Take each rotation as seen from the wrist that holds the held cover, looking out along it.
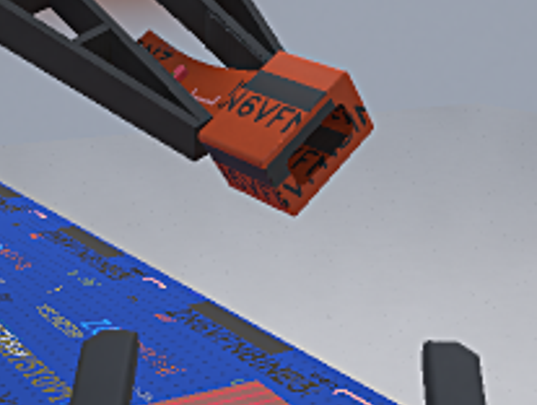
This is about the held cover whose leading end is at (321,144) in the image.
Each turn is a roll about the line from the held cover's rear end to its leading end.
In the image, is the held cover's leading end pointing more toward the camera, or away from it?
toward

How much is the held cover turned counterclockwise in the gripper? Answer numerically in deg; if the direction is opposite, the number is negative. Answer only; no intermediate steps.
-15
